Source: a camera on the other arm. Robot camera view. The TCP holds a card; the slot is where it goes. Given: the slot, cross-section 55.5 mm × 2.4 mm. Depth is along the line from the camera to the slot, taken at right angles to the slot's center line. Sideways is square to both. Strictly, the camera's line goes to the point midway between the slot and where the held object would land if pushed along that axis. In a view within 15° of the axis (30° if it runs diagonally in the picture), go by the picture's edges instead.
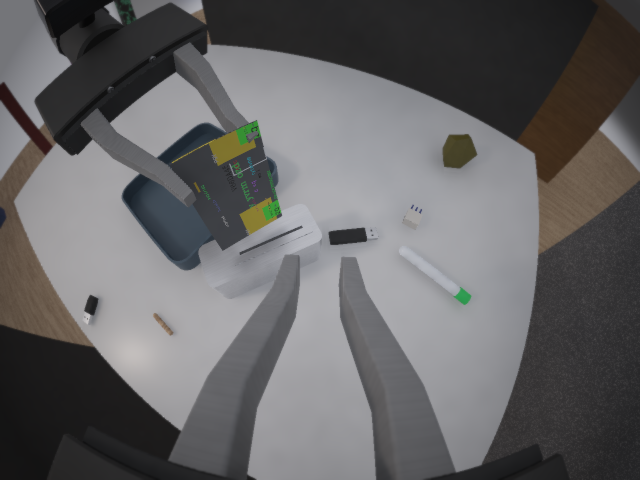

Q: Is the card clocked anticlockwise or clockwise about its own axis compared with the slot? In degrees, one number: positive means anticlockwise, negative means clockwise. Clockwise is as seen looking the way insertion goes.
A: +9
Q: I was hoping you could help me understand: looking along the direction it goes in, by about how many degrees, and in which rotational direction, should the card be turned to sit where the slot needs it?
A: 9° clockwise
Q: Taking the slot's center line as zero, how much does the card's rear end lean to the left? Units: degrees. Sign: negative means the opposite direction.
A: +1
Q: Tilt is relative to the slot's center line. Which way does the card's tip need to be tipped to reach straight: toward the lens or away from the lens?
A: Away from the lens, by 11°.
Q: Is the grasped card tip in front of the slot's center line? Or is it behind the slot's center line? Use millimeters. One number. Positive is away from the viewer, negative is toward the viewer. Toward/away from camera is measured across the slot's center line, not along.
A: +6
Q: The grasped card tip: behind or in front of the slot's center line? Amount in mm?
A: behind, 6 mm
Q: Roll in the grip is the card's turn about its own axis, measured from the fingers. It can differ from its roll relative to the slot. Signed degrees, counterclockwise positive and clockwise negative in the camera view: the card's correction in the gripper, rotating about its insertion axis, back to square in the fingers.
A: 16°
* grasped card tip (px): [252, 232]
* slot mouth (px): [271, 240]
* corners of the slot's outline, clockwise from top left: [239, 252], [301, 225], [302, 227], [240, 255]
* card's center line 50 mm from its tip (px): [232, 186]
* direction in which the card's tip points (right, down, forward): [0.07, 0.56, 0.83]
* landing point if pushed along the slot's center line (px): [255, 239]
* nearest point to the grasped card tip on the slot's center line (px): [268, 233]
